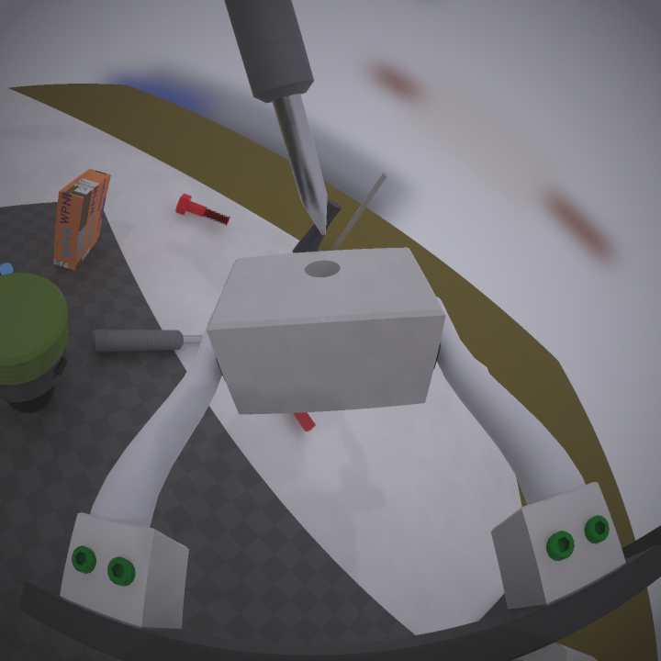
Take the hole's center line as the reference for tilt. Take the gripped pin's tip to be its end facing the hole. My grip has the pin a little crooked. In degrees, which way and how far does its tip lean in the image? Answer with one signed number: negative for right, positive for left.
-10°
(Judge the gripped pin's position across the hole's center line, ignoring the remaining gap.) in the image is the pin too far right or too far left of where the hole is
too far right
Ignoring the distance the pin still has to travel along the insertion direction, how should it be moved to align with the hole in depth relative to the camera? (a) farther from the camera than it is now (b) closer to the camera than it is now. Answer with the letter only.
b
